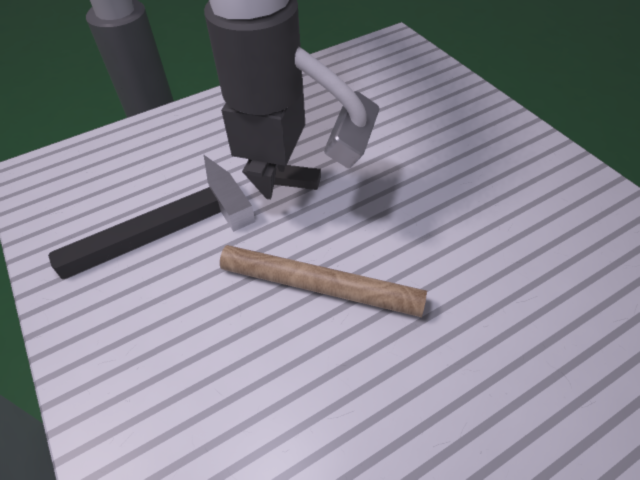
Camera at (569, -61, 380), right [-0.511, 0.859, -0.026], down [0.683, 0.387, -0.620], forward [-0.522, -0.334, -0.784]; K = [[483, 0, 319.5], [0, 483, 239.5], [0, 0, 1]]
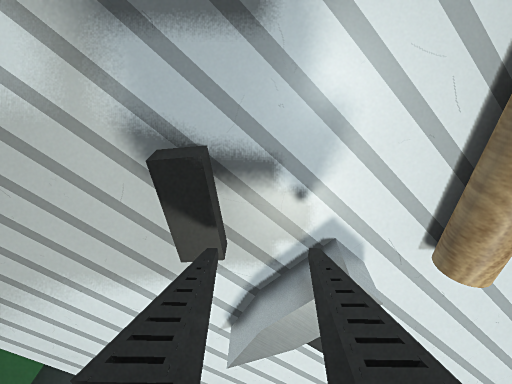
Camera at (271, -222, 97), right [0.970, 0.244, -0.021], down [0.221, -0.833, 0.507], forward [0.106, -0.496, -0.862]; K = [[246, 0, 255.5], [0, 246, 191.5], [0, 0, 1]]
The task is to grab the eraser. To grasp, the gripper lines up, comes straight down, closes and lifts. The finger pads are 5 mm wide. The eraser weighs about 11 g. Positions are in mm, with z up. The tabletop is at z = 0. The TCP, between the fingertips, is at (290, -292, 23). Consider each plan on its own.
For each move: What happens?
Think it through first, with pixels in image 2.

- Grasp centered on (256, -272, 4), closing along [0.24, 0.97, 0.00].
Open fingertips: (182, 205) and (213, 135)
Their height above the table: 4 mm
Way in: a finger hits the eraser at (168, 219).
Answer: A finger hits the eraser on the way in.

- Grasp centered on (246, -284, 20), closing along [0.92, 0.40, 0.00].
Open fingertips: (116, 217) and (206, 206)
Their height above the table: 20 mm
Way in: clear.
Between the pads: nothing. They close 8 mm short of it.
Answer: The fingers miss it, and close on air.

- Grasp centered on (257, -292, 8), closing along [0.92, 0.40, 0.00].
Open fingertips: (154, 219) and (233, 209)
Their height above the table: 8 mm
Way in: clear.
The fingers overlap it by 4 mm from their tips.
Width at the pads: 21 mm
Once gripped, the pads press on it head-on.
Weight: about 11 g
Center of mass: (193, 208), 2 mm horizontally from the middle of where it's gripped
The pads can hold that.
Answer: It's held firmly, and lifts cleanly.
